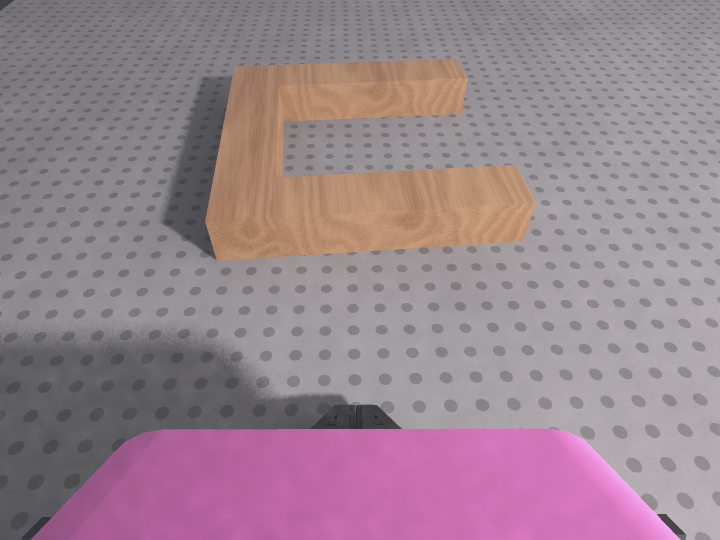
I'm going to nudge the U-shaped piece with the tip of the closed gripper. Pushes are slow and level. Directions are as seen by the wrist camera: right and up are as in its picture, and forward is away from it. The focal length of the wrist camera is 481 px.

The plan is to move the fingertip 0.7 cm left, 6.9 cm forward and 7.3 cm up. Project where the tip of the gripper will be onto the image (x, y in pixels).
[339, 189]

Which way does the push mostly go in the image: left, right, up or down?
up

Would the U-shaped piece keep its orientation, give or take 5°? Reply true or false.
true

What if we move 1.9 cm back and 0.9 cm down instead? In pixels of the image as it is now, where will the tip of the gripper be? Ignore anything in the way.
[355, 478]
